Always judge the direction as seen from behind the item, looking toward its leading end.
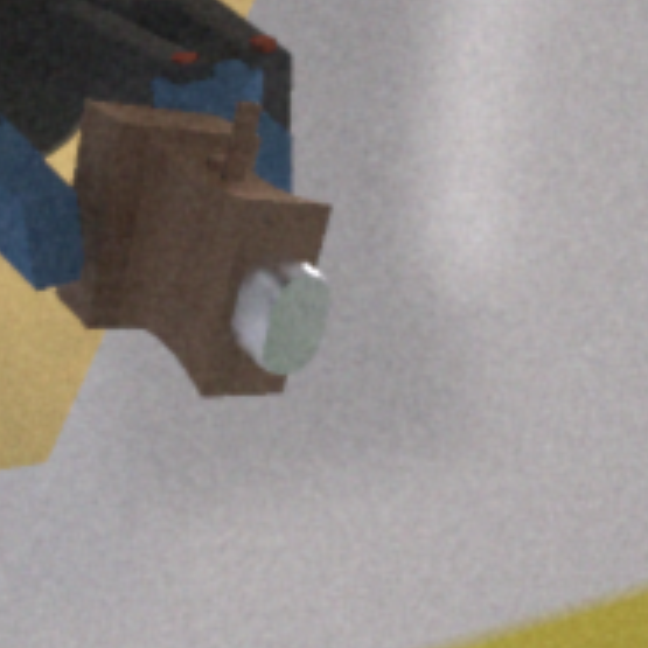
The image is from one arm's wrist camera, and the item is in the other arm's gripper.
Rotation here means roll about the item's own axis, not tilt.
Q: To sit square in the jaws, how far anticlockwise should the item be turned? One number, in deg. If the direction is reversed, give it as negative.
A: -18
